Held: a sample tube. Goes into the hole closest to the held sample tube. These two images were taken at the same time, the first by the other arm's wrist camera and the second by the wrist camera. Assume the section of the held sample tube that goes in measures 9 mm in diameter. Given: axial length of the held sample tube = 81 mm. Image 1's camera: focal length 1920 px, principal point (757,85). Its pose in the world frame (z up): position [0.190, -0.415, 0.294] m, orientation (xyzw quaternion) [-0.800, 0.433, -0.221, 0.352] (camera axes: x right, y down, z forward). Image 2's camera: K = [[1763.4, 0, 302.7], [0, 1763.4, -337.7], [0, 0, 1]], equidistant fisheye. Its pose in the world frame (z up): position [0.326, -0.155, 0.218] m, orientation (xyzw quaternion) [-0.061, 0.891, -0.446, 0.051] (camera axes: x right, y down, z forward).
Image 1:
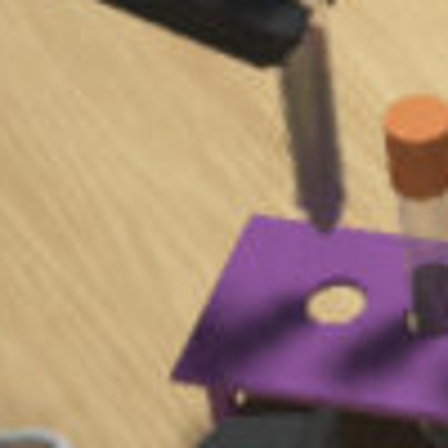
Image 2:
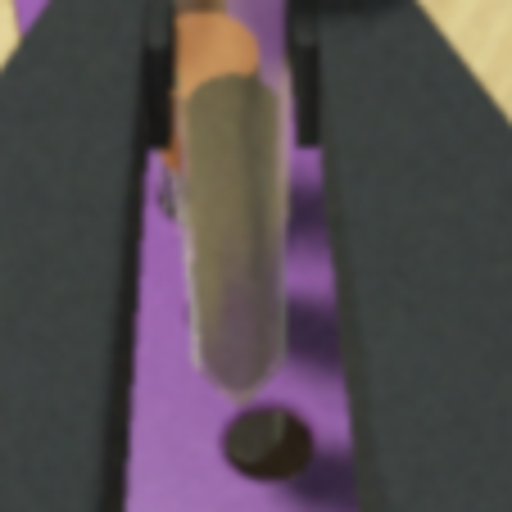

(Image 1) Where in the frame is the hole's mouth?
(335,299)
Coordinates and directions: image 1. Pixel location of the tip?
(326,232)
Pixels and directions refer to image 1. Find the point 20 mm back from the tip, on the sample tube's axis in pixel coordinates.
(315,151)
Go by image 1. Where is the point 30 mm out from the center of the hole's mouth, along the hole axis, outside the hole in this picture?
(318,172)
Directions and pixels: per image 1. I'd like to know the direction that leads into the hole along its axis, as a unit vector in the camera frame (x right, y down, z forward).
[-0.05, 0.75, 0.65]
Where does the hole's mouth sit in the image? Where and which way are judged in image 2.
(269,440)
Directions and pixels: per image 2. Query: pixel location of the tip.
(239,396)
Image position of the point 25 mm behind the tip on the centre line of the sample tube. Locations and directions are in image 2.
(236,251)
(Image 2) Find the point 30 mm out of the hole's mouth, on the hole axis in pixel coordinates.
(253,293)
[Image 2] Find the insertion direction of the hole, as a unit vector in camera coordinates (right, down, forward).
[0.04, 0.80, 0.60]
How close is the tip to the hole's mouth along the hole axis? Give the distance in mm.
13.3 mm
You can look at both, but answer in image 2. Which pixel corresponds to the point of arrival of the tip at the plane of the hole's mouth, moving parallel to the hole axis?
(247,455)
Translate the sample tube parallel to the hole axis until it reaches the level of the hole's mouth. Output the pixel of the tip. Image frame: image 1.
(334,287)
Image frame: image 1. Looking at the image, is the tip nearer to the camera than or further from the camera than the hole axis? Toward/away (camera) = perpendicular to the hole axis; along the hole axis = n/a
Further
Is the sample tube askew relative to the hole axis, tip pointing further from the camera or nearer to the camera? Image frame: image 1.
Further
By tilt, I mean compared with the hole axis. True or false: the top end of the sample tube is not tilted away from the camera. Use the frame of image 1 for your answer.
True
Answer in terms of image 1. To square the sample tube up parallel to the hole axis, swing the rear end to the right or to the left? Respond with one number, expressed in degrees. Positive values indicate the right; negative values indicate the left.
0
